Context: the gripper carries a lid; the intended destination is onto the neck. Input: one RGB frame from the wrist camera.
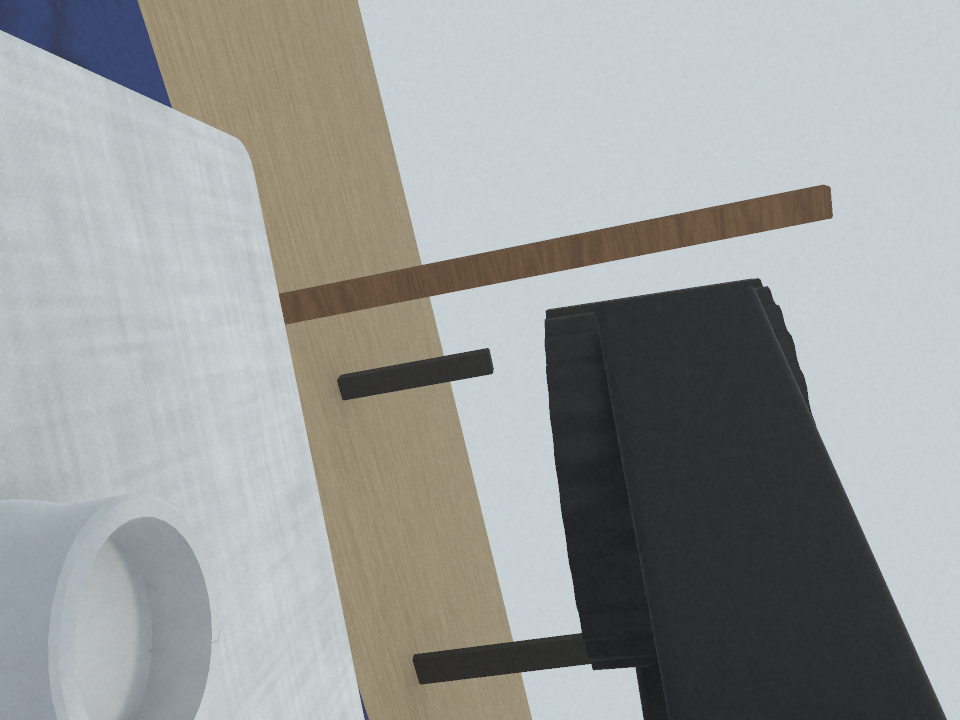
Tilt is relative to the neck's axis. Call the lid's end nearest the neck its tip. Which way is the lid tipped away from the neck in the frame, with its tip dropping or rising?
rising

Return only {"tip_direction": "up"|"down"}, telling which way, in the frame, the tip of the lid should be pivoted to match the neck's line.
{"tip_direction": "down"}

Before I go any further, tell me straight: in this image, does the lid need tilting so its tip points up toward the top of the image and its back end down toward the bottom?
No

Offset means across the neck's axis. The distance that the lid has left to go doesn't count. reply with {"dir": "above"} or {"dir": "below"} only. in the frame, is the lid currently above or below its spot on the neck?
{"dir": "above"}

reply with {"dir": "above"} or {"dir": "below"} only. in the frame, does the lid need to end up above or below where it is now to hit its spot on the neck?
{"dir": "below"}

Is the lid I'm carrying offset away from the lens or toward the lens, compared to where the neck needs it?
It's offset toward the lens.

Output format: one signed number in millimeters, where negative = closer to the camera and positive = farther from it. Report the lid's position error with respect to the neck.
-2.9
